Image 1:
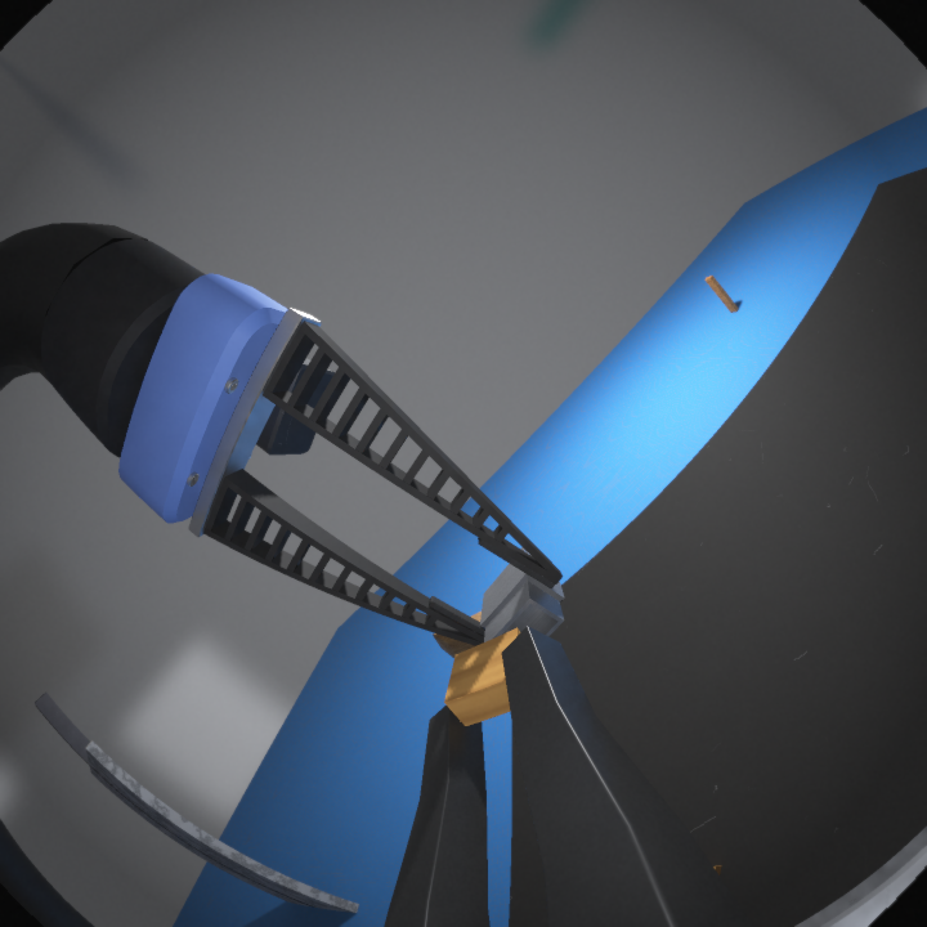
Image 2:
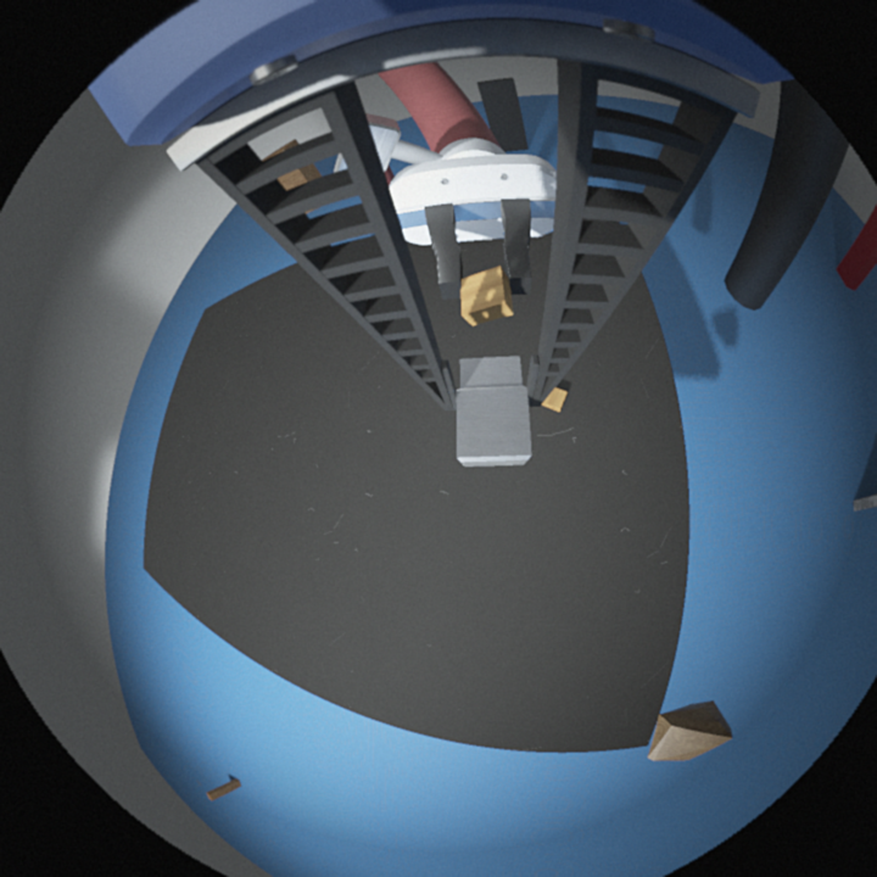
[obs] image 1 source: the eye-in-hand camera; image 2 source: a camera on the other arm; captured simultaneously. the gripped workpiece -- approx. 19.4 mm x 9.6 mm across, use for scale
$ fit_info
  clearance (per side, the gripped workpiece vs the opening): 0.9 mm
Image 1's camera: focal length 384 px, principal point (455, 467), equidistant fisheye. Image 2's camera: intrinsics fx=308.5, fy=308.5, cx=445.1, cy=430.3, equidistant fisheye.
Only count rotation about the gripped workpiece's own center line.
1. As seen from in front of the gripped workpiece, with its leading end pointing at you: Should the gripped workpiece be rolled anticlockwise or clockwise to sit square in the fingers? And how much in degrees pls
clockwise, 23°

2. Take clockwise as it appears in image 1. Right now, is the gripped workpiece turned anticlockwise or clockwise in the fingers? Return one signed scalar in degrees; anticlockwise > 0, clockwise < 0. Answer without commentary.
-23

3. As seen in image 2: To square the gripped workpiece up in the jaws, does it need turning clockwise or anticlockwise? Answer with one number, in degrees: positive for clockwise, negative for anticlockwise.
23

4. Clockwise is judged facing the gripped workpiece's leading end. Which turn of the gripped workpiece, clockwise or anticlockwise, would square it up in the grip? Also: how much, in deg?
clockwise, 23°
